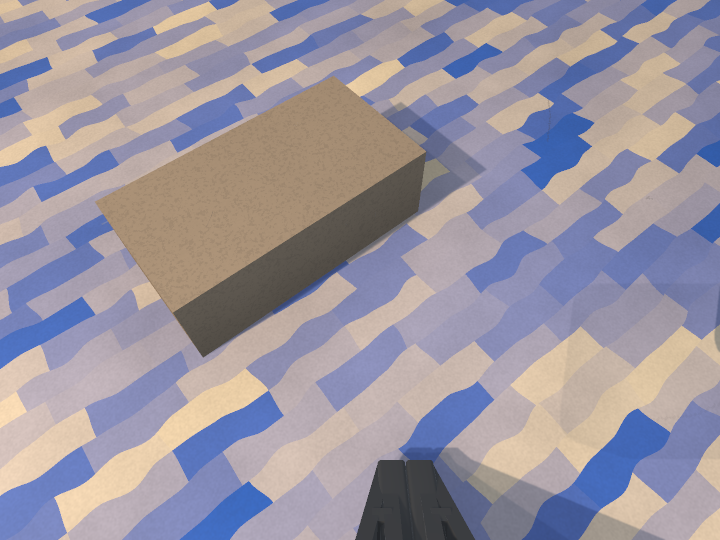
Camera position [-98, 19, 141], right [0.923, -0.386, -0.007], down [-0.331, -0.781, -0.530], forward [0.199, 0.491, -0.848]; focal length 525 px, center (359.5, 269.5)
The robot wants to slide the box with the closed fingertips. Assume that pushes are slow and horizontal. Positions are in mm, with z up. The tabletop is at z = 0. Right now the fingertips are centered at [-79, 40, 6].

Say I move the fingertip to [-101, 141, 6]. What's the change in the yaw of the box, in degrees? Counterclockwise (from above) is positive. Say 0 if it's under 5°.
-51

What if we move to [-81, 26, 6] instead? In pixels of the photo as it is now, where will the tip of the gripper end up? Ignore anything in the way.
[423, 532]

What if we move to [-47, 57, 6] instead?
[481, 361]
